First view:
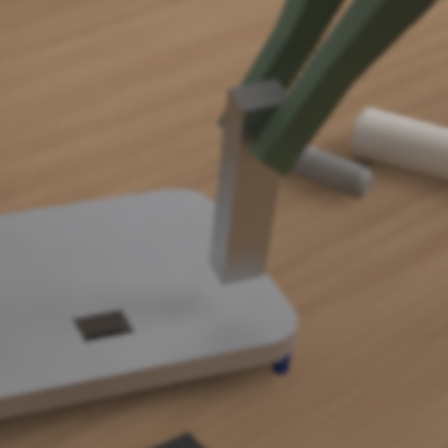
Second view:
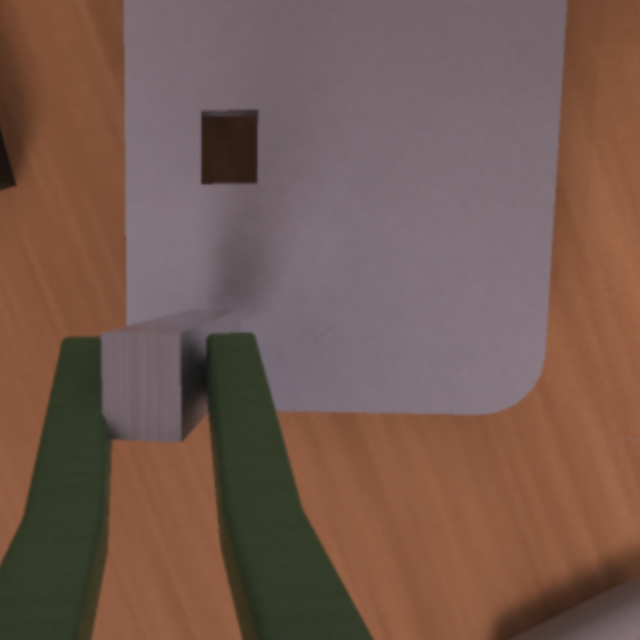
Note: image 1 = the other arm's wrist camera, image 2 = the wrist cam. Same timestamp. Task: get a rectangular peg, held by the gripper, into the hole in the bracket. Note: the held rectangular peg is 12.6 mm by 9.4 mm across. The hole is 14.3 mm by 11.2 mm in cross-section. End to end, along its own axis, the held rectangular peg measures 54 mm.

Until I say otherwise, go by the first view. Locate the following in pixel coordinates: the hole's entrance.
(103, 325)
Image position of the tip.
(236, 269)
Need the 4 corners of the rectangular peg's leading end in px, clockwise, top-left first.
(208, 263), (250, 253), (264, 275), (222, 285)
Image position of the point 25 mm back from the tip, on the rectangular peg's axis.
(246, 195)
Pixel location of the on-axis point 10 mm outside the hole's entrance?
(103, 295)
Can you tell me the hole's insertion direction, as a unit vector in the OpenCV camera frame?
[-0.04, 0.72, 0.70]
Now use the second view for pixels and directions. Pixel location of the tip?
(216, 342)
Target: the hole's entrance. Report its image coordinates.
(229, 147)
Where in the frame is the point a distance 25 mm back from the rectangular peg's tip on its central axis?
(190, 357)
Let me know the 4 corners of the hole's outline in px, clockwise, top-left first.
(201, 110), (258, 109), (257, 183), (201, 184)
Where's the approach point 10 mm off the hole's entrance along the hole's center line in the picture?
(229, 140)
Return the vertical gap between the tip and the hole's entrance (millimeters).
12.0 mm
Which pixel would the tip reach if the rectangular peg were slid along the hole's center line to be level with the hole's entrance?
(218, 334)
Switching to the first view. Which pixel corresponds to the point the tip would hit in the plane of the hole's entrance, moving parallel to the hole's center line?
(232, 305)
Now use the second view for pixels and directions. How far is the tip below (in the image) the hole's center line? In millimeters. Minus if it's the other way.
37.4
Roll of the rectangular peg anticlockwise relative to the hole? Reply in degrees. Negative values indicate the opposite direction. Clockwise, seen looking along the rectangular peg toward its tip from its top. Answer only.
1.2
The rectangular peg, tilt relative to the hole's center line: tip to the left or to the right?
Right
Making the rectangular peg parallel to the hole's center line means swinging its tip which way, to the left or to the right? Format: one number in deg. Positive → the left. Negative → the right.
7.9
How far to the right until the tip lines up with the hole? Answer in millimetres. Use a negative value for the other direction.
1.9
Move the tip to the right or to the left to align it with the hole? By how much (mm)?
Right, 1.9 mm
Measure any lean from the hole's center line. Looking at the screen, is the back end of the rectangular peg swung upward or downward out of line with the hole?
upward
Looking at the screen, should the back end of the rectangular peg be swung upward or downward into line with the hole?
downward
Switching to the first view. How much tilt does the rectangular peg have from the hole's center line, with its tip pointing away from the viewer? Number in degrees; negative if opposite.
8.2
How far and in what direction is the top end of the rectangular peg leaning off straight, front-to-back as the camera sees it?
8.2° toward the camera
